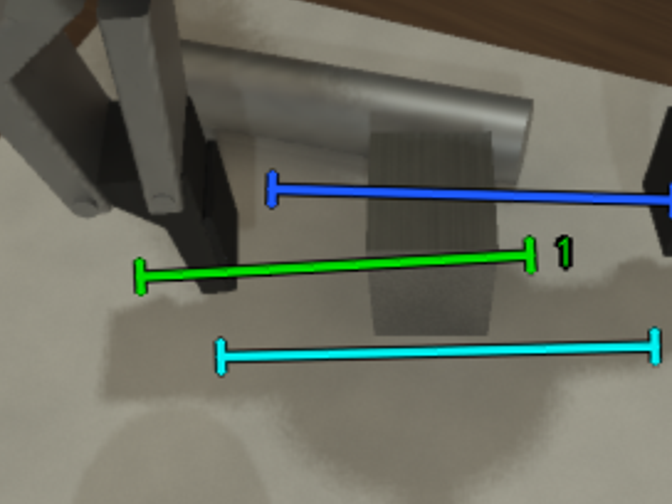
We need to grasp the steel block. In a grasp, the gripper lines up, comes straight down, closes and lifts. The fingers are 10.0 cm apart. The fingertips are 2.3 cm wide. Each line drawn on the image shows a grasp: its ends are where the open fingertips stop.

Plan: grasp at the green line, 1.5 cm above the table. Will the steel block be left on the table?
No.
